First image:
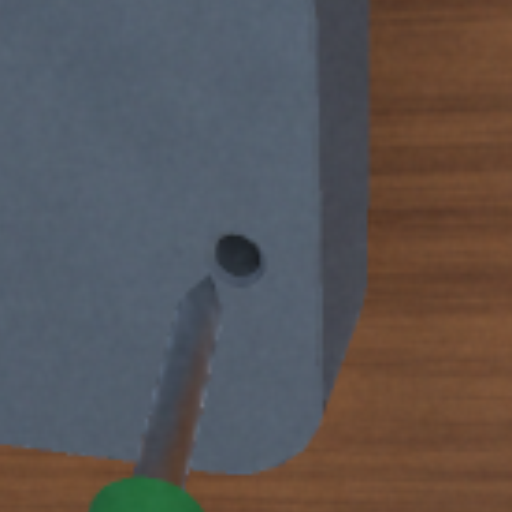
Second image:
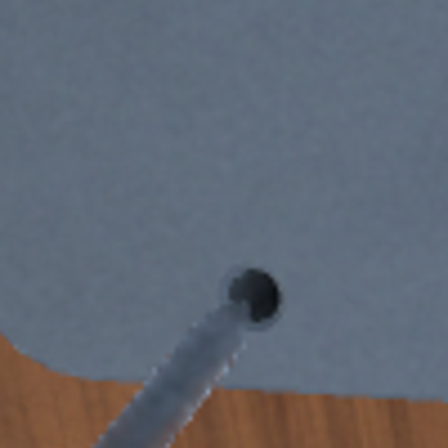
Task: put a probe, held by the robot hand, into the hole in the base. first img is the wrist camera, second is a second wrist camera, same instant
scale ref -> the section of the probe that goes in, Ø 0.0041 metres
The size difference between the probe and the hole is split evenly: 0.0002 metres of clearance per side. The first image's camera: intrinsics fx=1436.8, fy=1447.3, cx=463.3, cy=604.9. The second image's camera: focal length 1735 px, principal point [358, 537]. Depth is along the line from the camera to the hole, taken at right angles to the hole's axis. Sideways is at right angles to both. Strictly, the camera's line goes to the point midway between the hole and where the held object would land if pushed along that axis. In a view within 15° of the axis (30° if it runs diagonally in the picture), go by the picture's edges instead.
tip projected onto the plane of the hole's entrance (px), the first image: [224, 245]
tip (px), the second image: [245, 304]
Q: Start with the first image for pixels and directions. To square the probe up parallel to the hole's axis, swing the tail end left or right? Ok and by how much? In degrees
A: left, 7°
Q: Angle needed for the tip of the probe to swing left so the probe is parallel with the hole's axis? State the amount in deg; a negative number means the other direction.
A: -7
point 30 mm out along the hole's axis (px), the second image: [115, 403]
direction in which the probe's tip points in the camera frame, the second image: [0.25, -0.49, 0.83]
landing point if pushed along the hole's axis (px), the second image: [266, 287]
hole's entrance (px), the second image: [251, 297]
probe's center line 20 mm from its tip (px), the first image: [177, 405]
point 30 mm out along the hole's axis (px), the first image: [139, 448]
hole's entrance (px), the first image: [235, 259]
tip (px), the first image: [208, 276]
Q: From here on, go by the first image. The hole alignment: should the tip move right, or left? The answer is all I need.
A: right
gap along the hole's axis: 5.7 mm
